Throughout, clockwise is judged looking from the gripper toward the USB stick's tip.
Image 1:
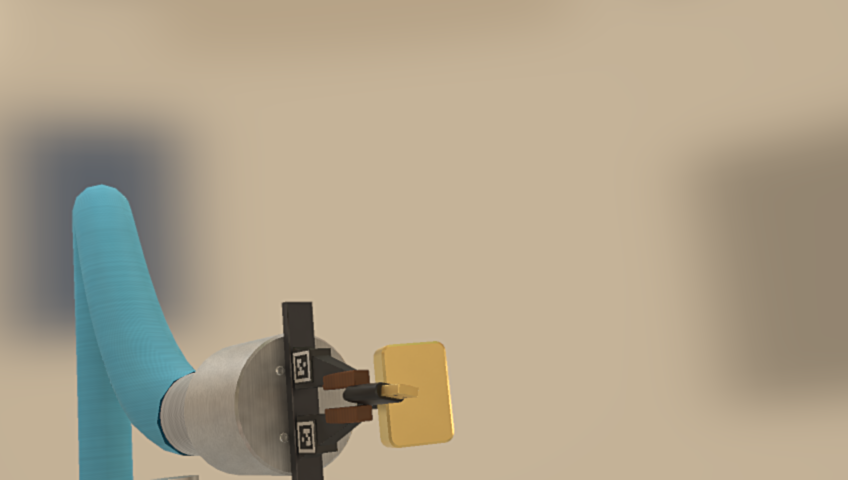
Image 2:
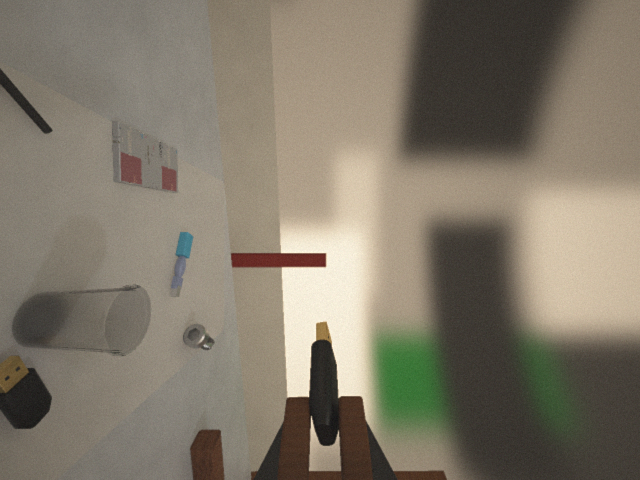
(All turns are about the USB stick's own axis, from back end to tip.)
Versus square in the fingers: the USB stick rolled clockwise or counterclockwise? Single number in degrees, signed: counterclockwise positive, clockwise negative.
+11.3
